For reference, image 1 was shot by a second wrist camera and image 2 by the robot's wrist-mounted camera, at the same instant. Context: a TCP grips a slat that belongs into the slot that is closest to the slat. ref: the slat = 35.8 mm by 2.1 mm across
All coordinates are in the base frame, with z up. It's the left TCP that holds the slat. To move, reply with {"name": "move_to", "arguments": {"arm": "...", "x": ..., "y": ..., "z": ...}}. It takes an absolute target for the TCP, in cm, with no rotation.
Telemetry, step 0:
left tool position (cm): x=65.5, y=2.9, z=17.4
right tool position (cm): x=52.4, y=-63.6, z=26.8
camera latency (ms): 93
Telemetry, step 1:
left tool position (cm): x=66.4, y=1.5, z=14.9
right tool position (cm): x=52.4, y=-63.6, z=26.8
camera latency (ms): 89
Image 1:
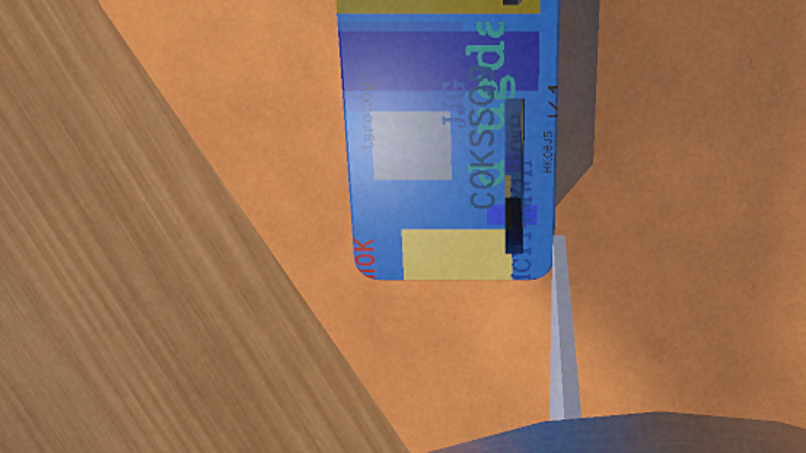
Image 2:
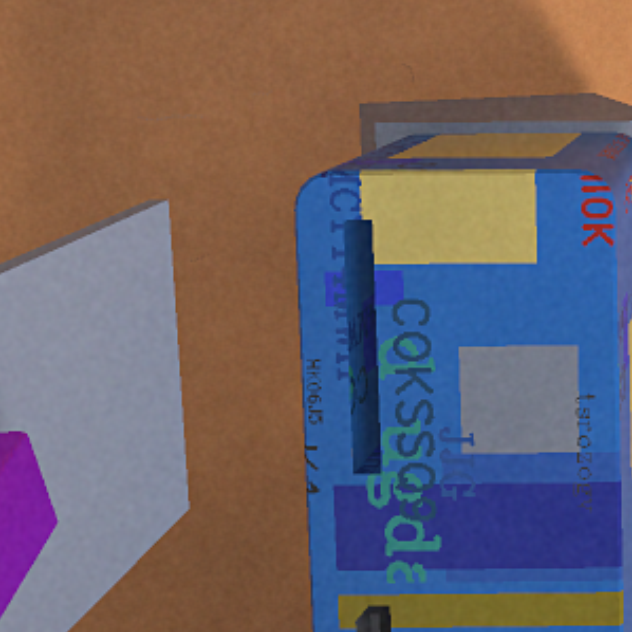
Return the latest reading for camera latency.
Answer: 89 ms
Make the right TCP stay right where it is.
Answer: {"name": "move_to", "arguments": {"arm": "right", "x": 52.4, "y": -63.6, "z": 26.8}}
